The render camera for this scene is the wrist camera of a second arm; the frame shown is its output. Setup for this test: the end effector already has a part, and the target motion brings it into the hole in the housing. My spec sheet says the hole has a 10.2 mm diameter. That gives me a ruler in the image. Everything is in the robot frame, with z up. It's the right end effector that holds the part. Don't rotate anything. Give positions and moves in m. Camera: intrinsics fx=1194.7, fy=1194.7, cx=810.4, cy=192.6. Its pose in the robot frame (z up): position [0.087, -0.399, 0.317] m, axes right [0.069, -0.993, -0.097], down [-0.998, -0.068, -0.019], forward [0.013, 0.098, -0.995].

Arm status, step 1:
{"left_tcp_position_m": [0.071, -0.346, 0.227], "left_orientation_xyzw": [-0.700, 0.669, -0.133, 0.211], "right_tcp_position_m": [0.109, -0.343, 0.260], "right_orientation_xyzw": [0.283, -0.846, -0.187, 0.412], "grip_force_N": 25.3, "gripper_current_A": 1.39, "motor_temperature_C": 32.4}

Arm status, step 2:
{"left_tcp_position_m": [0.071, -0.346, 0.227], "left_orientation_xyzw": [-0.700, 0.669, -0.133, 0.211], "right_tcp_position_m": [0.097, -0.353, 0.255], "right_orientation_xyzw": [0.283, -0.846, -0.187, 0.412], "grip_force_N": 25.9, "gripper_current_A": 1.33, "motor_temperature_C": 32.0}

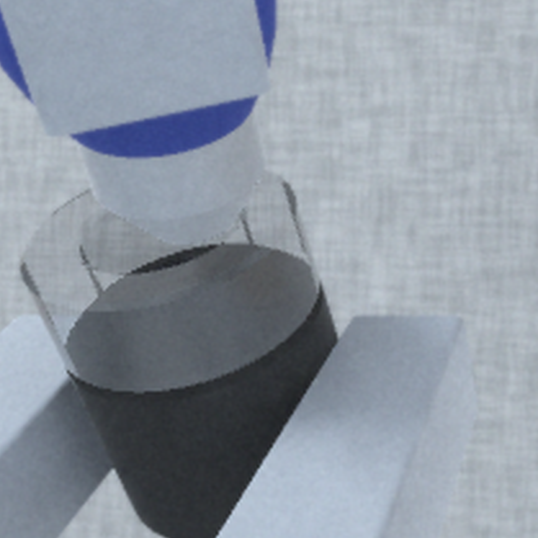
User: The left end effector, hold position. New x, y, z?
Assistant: [0.071, -0.346, 0.227]

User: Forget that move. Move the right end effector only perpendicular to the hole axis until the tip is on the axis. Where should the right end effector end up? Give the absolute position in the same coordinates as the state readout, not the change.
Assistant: [0.099, -0.348, 0.253]

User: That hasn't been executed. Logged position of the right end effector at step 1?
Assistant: [0.109, -0.343, 0.260]

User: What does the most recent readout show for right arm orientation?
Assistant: [0.283, -0.846, -0.187, 0.412]
